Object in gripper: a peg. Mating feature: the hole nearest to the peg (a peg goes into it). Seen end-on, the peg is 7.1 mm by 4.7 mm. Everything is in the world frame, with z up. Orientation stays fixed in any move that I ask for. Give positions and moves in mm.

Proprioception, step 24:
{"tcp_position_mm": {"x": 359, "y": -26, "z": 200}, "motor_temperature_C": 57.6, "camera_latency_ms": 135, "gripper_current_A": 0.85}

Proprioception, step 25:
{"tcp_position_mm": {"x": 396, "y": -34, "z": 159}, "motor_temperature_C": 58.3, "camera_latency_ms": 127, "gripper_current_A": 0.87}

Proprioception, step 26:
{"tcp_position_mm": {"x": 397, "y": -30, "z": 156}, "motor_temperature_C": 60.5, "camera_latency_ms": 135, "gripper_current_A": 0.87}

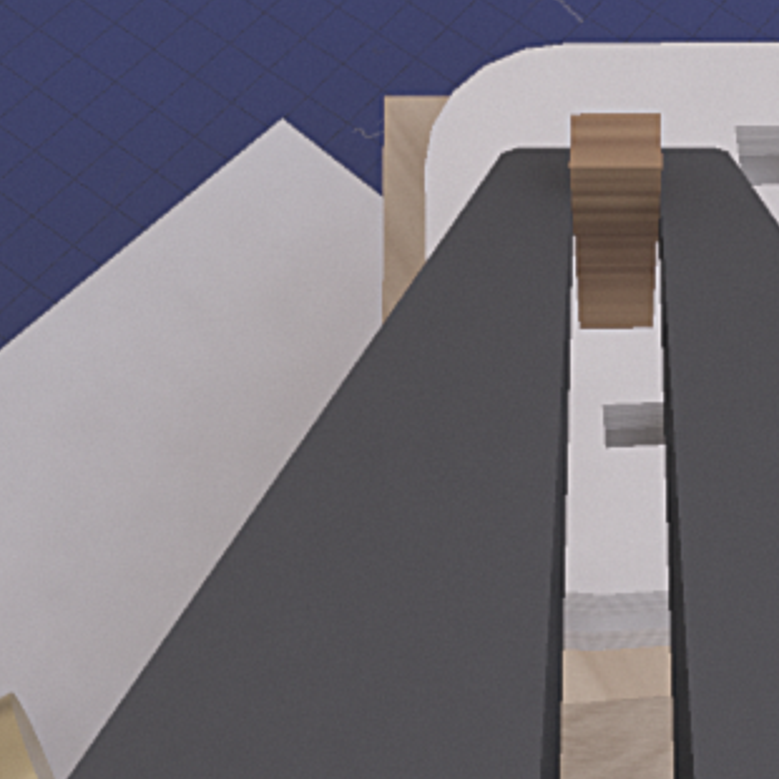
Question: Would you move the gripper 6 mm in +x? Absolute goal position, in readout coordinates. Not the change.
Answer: {"x": 403, "y": -30, "z": 156}
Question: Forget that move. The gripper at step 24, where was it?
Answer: {"x": 359, "y": -26, "z": 200}
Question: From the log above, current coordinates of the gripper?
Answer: {"x": 397, "y": -30, "z": 156}
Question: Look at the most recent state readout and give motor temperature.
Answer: 60.5 C
